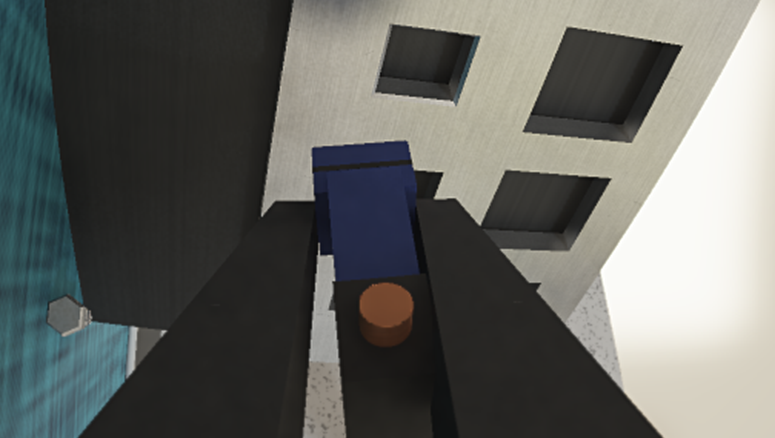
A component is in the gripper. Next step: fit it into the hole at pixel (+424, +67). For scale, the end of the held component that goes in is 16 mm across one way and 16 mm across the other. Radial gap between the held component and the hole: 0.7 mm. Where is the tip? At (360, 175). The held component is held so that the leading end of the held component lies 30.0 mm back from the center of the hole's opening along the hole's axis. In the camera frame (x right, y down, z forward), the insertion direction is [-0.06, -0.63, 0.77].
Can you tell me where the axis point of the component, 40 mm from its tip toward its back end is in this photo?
(386, 381)
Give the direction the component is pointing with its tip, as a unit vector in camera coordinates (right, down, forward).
[-0.09, -0.63, 0.77]
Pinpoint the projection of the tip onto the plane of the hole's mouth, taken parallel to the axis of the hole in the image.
(351, 70)
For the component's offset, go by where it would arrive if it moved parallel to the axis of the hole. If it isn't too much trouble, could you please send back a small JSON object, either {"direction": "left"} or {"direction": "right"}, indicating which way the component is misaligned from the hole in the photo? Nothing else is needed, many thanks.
{"direction": "left"}
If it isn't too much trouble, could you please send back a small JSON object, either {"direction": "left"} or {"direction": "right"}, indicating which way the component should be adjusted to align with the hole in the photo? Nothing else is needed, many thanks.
{"direction": "right"}
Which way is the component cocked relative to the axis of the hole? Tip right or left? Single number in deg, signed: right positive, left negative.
-2
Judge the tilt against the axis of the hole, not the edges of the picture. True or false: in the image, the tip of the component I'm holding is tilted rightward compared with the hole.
False
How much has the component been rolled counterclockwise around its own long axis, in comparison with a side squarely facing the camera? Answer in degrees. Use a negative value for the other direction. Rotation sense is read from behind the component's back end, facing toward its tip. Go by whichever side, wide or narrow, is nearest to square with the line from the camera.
-4
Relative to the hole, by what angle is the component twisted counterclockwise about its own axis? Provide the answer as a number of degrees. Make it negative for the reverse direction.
12
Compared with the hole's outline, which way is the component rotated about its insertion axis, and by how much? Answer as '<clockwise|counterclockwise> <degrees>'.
counterclockwise 12
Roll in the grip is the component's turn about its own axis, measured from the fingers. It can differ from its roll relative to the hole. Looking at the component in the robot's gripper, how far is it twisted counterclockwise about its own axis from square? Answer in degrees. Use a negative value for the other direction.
0
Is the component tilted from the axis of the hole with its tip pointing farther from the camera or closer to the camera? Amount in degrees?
Closer, 1 degree
